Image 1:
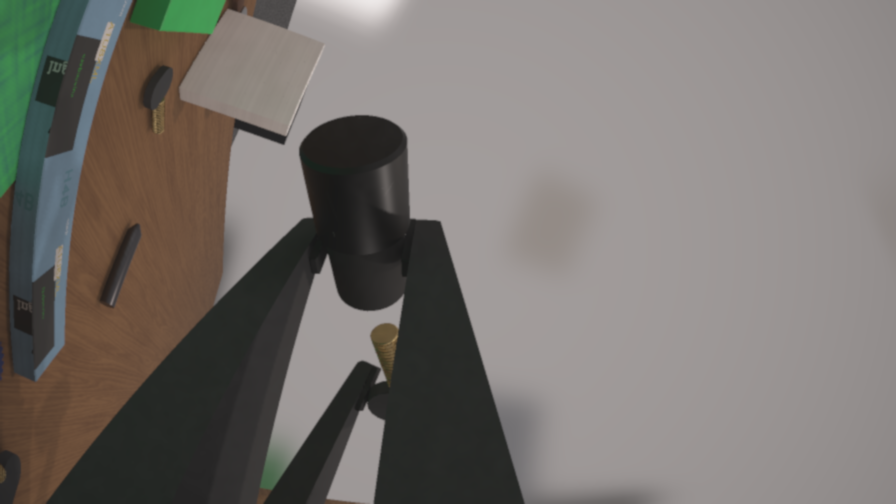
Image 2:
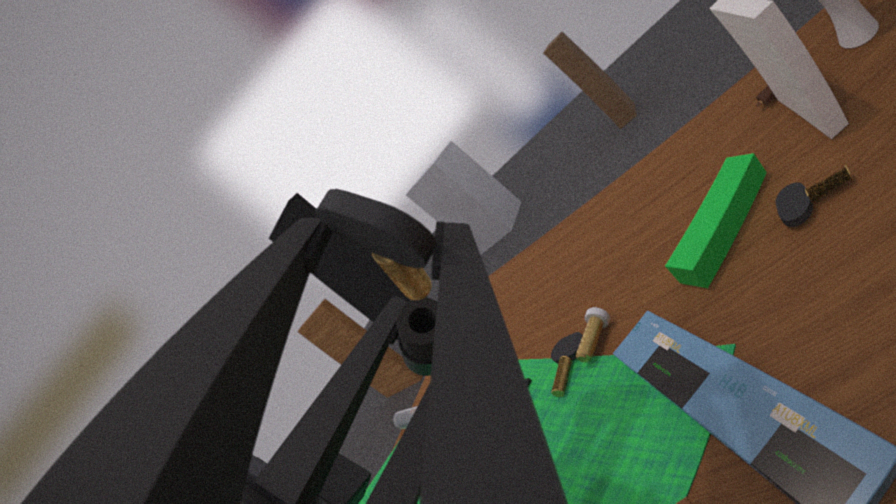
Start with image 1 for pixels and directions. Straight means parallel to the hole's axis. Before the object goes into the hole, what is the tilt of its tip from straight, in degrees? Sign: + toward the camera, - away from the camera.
-11°

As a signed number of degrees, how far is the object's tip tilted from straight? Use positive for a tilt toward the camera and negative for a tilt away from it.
-11°

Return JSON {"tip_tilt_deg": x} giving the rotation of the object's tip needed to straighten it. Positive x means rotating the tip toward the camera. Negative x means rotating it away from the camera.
{"tip_tilt_deg": 11}

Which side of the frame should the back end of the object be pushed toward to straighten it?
Left

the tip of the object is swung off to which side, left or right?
left

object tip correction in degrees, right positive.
7

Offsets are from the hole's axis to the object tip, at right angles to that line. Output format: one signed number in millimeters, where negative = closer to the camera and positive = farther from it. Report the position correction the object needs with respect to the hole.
-1.1

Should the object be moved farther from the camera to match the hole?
No

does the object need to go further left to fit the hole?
yes

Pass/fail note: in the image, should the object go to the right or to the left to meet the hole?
To the left
